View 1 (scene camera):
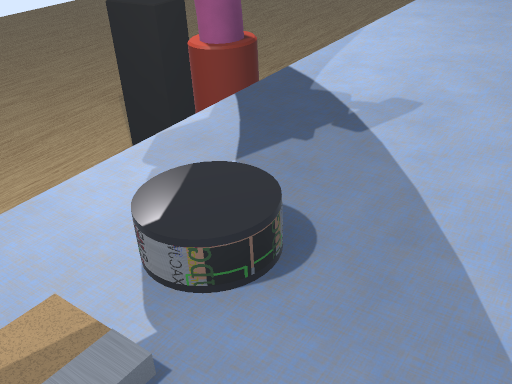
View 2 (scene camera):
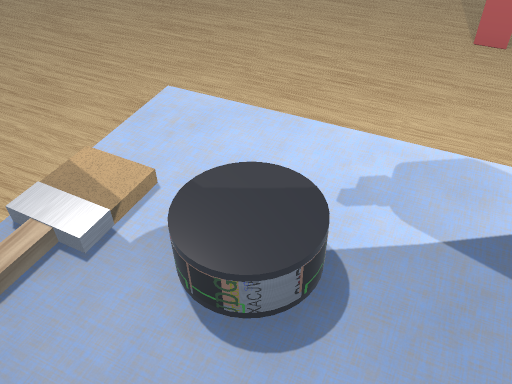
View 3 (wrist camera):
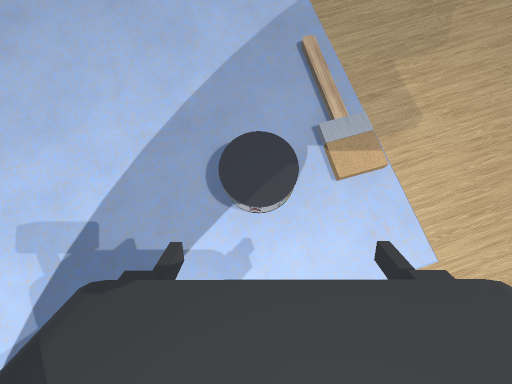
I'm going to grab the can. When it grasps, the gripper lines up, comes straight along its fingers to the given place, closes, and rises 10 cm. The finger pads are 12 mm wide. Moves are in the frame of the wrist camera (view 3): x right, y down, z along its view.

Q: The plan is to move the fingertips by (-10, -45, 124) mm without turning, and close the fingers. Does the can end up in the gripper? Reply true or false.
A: false

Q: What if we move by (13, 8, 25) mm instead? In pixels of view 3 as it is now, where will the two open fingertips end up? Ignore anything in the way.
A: (213, 254) and (377, 253)

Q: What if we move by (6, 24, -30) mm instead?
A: (179, 316) and (417, 316)

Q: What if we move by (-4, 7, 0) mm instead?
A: (176, 263) and (367, 262)

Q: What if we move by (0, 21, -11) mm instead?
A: (178, 295) and (384, 294)

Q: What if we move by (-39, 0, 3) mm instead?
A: (117, 249) and (304, 249)

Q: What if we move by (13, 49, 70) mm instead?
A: (221, 290) and (352, 290)
